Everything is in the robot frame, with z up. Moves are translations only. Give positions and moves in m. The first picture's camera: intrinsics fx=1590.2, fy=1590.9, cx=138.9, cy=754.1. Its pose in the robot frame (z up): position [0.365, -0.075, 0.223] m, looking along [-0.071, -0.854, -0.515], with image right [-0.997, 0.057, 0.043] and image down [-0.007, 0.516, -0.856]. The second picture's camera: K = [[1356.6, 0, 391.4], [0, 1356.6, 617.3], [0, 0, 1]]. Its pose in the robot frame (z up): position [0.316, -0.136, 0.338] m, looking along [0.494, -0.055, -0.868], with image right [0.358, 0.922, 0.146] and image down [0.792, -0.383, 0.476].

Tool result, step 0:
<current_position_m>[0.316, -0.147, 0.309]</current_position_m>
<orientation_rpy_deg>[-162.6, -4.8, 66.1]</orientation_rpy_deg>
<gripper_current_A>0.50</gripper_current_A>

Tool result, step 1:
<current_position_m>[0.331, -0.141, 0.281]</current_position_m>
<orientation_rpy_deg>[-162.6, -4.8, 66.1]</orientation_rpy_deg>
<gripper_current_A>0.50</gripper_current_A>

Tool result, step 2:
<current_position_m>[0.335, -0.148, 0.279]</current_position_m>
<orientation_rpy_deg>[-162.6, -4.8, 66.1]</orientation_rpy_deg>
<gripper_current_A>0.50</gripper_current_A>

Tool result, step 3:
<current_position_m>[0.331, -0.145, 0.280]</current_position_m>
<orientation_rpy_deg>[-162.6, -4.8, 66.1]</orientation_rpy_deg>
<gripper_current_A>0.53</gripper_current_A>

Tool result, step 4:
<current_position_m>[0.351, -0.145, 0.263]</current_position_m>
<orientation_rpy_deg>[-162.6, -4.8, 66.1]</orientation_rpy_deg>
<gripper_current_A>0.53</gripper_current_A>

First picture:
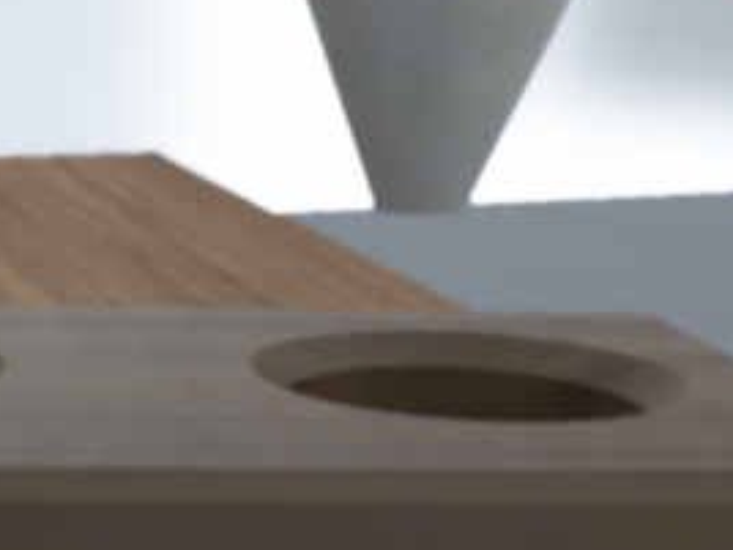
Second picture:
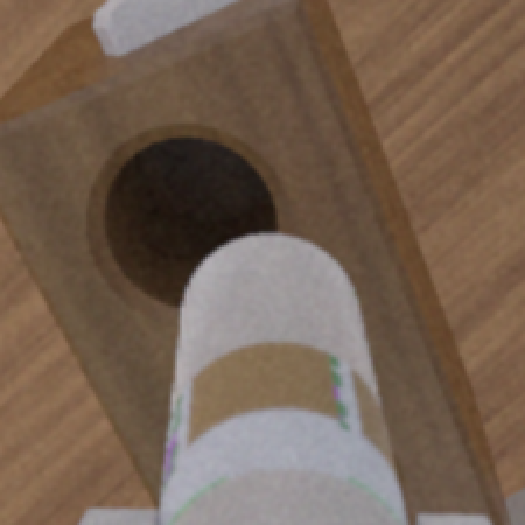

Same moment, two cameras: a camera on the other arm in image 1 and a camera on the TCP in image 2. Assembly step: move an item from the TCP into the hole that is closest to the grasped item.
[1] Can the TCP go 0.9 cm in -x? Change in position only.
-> [-0.009, 0.000, 0.000]

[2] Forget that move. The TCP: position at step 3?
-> [0.331, -0.145, 0.280]

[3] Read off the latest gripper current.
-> 0.53 A
